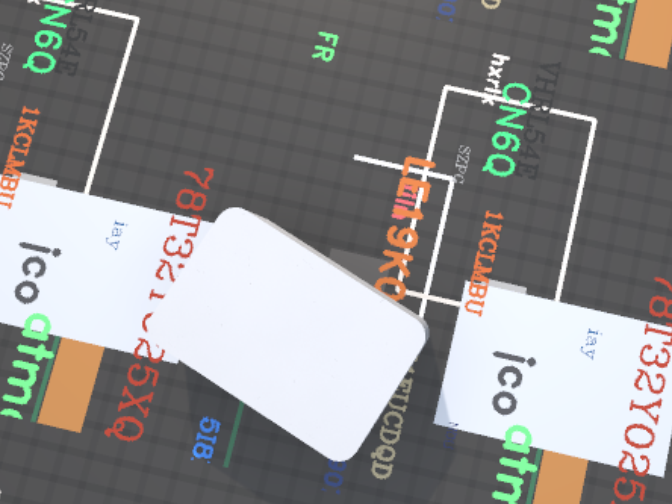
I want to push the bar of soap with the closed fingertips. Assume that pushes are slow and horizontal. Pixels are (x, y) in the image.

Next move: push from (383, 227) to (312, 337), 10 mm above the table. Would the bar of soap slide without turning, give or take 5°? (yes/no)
no

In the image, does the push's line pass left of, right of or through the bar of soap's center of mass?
Right of it
